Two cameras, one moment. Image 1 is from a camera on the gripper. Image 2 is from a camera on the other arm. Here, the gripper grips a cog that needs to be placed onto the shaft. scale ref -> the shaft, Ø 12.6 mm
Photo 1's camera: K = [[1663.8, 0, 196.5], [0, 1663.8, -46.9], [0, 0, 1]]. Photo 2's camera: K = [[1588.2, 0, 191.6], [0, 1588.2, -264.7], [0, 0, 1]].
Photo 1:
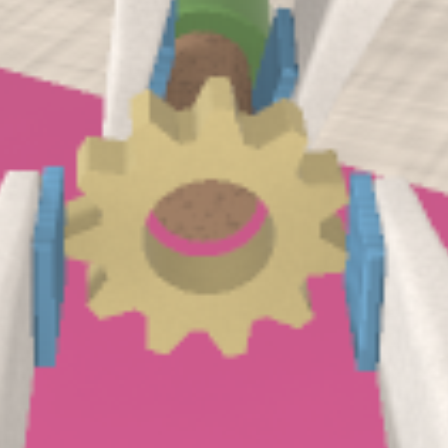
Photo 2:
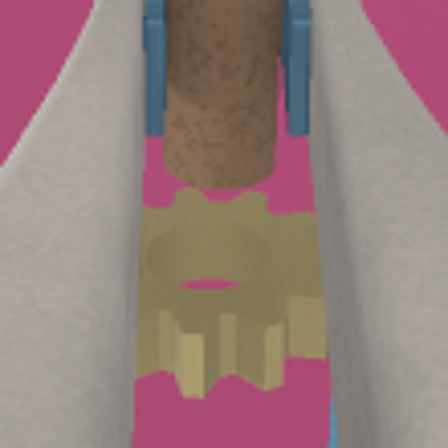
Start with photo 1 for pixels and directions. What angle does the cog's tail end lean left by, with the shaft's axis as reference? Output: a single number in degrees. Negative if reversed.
-3
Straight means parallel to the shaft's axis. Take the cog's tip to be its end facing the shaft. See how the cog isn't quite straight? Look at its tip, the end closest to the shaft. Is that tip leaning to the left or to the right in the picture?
Left
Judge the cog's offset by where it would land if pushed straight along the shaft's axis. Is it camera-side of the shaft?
Yes.
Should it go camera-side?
No.
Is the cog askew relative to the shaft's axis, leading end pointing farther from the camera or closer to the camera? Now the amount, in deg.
0 degrees
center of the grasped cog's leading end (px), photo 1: [205, 202]
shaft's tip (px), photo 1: [204, 194]
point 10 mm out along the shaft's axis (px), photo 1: [205, 242]
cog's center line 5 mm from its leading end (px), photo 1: [207, 226]
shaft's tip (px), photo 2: [218, 161]
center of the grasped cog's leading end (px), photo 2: [208, 254]
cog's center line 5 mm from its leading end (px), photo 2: [209, 295]
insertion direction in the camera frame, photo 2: [0.03, -0.97, -0.23]
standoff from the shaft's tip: 9.0 mm
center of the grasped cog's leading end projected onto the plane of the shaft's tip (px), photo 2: [211, 180]
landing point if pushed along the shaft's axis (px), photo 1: [204, 160]
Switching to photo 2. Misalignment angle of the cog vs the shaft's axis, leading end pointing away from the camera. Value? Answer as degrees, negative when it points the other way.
+1
